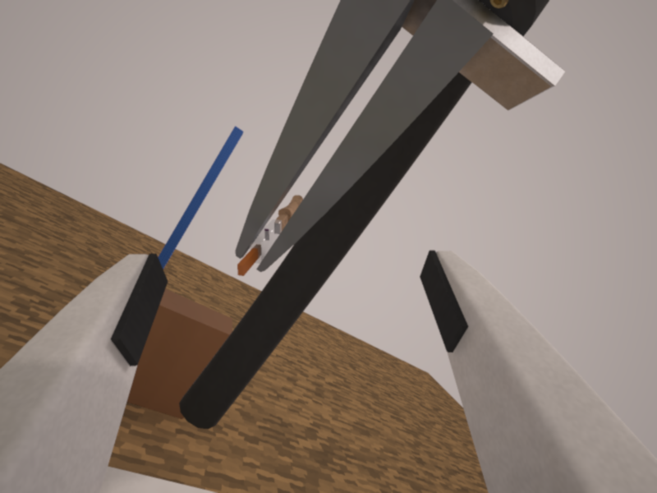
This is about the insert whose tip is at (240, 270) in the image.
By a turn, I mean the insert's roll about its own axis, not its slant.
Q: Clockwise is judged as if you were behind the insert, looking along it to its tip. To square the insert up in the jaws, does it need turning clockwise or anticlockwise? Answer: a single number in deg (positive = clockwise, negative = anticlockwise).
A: -30
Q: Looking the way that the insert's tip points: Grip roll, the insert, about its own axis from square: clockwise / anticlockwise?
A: Clockwise
